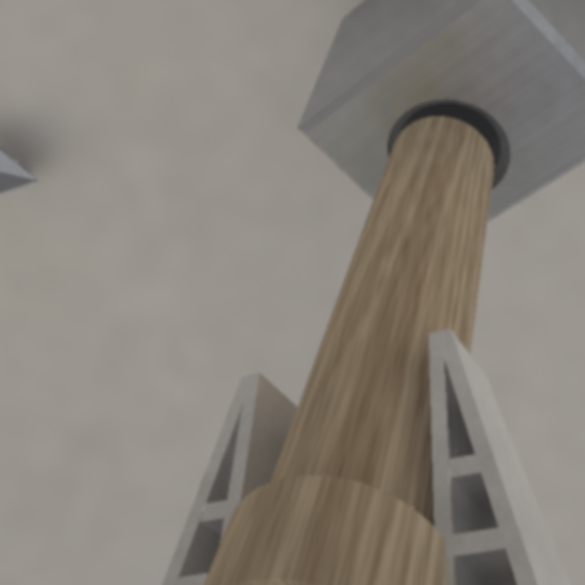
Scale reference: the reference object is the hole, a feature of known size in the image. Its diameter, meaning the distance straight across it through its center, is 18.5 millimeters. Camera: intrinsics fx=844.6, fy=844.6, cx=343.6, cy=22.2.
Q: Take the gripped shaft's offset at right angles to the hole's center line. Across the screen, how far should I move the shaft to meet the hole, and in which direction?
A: 0.8 mm to the right

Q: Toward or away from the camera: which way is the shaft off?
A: Away from the camera

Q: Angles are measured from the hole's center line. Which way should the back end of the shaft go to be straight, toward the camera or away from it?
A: Away from the camera, by 5°.

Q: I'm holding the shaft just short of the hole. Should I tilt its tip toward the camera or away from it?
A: Toward the camera.

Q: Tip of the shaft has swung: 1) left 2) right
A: 2

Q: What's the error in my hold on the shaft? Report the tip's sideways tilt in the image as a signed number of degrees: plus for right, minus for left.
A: 3°

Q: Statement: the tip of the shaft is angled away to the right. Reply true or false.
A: true
